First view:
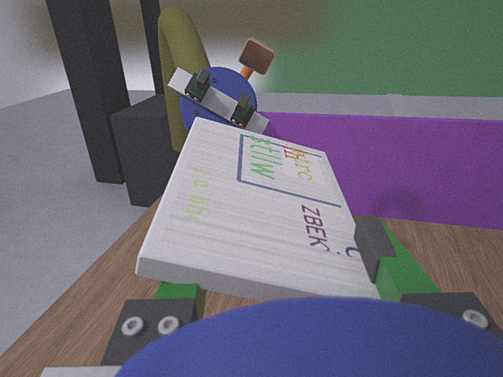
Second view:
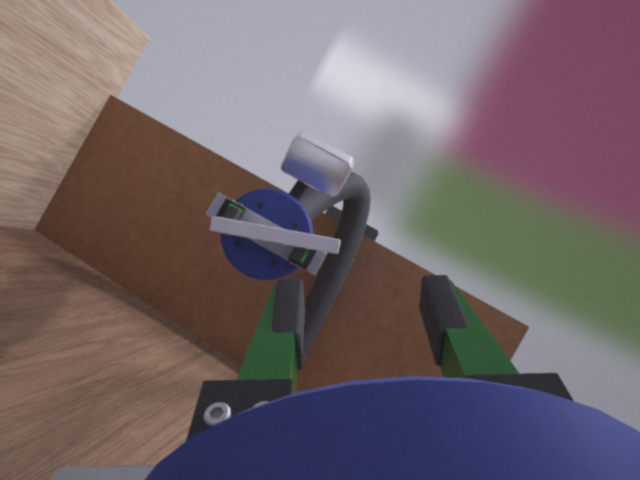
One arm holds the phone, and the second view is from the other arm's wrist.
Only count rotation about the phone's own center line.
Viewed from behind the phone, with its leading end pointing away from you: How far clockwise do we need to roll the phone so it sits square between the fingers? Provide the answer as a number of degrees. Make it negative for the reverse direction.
-19
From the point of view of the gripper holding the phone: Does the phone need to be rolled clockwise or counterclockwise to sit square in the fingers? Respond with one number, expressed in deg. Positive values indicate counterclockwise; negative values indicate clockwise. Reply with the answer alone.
19
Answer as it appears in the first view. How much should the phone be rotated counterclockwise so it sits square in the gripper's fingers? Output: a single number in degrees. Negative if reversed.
19
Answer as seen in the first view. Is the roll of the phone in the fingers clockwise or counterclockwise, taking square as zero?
clockwise
